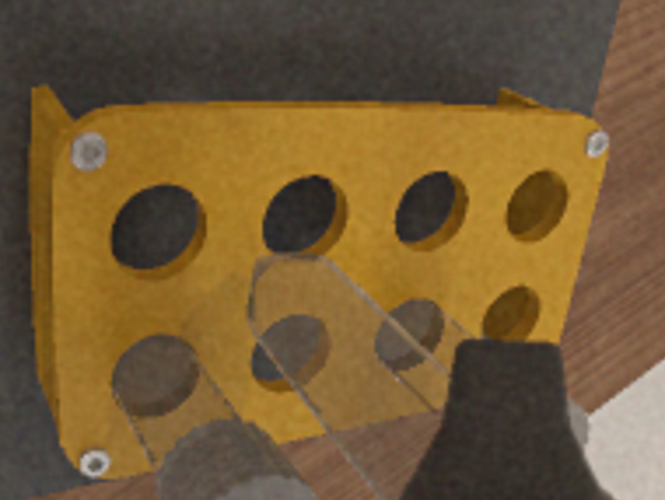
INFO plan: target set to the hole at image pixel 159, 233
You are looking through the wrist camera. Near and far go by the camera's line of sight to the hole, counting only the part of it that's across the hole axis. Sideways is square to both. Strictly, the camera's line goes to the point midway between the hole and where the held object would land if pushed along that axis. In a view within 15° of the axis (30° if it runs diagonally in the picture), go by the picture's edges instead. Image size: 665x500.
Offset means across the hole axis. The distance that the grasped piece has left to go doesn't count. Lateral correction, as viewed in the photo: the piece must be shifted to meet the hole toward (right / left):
Left

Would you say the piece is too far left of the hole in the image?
No

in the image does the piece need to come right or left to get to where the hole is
left

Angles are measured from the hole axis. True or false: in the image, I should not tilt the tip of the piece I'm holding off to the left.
False

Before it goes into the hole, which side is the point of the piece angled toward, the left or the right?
It's angled toward the right.

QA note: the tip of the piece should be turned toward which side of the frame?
Left

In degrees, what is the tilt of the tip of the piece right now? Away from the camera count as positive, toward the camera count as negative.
+3.1°

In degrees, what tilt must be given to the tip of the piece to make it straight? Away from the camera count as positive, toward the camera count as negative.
-3.1°

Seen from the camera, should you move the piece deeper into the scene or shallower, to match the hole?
Shallower

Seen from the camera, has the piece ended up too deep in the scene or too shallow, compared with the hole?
Too deep

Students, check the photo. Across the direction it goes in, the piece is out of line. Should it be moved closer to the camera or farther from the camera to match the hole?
Closer
